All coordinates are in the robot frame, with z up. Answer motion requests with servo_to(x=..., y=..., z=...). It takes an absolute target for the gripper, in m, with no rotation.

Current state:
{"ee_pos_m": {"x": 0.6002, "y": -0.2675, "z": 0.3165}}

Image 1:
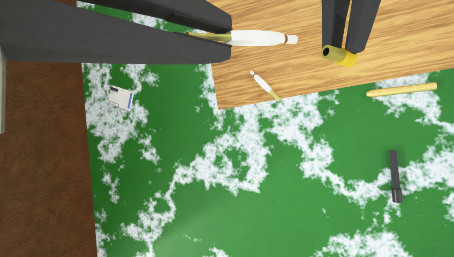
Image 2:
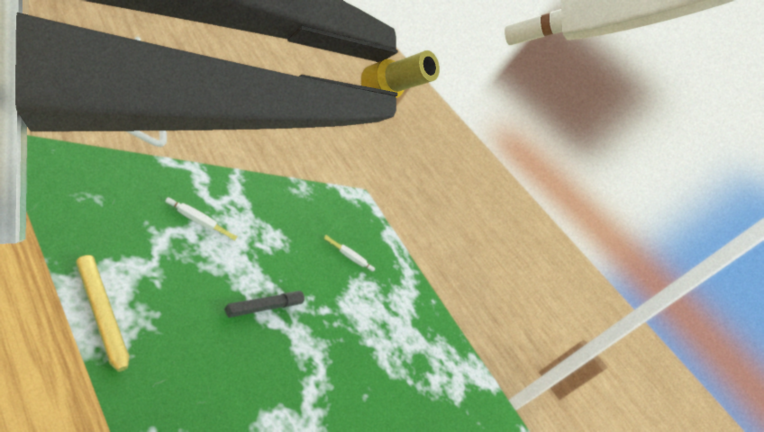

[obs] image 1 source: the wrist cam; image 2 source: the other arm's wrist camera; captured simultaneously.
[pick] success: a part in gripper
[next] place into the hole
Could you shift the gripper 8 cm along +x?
servo_to(x=0.6802, y=-0.2675, z=0.3165)
